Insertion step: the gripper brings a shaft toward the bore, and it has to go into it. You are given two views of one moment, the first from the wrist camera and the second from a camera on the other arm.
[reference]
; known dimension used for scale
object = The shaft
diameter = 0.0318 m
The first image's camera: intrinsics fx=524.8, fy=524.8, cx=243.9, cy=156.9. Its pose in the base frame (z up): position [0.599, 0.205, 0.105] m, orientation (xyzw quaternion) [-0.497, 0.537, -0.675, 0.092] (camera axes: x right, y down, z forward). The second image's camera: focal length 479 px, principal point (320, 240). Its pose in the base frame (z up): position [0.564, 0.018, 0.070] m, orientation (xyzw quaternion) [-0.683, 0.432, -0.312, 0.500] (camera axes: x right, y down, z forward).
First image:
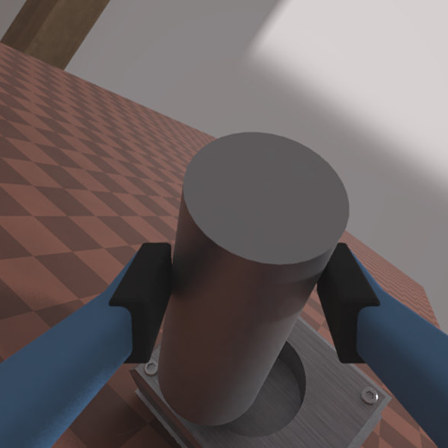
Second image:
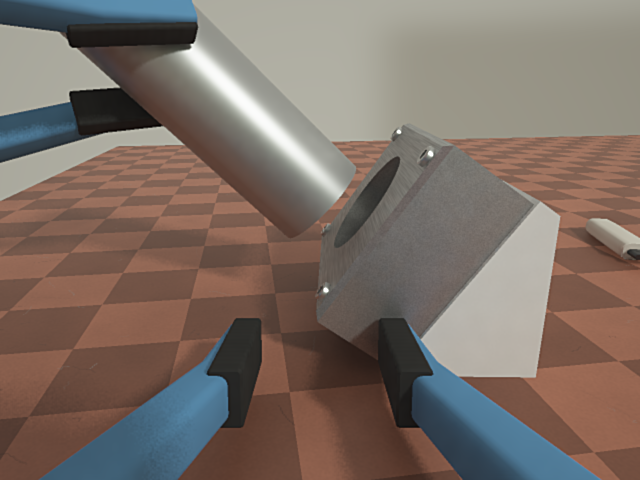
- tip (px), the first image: (210, 369)
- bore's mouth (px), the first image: (253, 379)
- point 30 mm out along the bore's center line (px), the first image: (255, 345)
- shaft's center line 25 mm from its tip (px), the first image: (221, 333)
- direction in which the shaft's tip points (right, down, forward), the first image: [-0.17, 0.68, 0.71]
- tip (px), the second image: (320, 201)
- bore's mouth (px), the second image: (365, 202)
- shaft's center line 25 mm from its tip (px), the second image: (263, 147)
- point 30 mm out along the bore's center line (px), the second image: (283, 144)
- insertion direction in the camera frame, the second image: [0.82, 0.55, 0.15]
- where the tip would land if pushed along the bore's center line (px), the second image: (346, 218)
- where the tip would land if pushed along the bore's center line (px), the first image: (211, 380)
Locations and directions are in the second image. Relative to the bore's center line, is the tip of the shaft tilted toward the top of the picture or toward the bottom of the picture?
down
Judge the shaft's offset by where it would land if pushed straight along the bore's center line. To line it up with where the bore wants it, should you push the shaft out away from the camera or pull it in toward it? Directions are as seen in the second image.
Pull in
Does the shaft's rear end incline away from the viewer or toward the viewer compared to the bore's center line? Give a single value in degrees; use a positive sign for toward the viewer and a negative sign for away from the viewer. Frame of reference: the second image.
6
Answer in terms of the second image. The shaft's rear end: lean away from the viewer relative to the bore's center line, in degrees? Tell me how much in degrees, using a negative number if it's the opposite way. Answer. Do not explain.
-6
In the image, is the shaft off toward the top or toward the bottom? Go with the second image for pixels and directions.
Bottom
